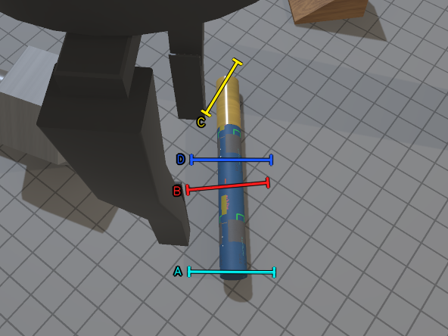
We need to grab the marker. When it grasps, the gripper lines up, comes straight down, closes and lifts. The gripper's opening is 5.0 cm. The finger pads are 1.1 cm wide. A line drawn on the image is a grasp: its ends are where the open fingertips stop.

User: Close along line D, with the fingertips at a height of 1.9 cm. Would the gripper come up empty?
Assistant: Yes
